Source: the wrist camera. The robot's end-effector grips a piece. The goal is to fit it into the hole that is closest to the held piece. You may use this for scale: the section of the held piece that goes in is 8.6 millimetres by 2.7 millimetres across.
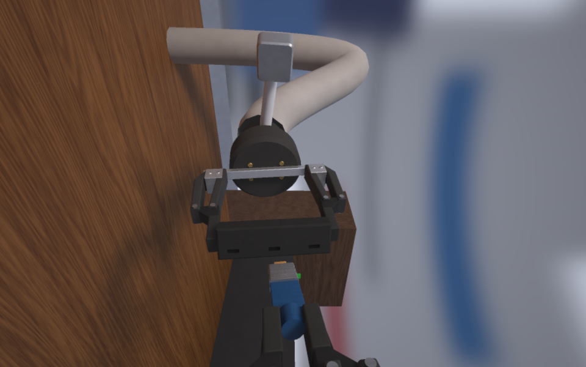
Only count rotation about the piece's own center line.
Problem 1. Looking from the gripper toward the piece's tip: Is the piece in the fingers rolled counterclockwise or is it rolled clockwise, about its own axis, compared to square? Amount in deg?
0 deg
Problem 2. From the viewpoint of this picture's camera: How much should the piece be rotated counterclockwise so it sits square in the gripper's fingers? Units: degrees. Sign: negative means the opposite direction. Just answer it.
0
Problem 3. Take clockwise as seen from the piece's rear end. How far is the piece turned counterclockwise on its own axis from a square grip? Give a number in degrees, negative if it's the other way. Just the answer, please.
0
